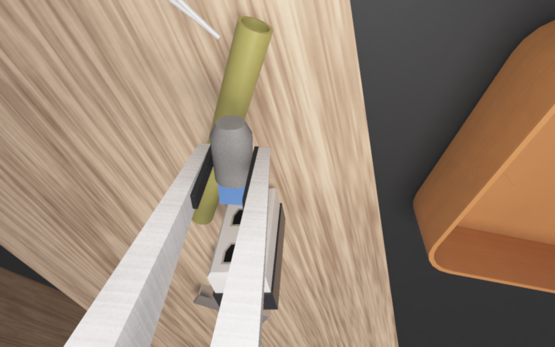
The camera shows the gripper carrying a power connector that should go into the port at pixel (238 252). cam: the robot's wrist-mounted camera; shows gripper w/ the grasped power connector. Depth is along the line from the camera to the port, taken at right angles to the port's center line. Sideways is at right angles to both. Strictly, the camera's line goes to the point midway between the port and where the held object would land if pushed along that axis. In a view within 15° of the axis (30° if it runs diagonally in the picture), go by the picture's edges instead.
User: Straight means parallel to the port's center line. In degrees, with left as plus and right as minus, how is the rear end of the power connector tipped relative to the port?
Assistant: -10°

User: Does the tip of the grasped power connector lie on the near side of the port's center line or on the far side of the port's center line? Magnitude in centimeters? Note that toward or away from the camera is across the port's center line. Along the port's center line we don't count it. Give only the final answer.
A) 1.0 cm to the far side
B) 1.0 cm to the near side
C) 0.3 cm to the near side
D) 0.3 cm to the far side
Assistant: A

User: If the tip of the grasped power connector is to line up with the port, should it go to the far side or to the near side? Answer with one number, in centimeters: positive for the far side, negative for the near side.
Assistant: -1.0

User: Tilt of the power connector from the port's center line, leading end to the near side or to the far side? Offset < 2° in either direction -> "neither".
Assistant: Far side
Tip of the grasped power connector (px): (236, 197)
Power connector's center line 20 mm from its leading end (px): (233, 165)
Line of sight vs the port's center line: 39°
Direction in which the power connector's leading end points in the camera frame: [-0.02, 0.76, 0.65]
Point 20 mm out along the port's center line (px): (228, 227)
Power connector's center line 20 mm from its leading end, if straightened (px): (225, 166)
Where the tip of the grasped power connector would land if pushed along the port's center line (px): (248, 233)
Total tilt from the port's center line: 11°
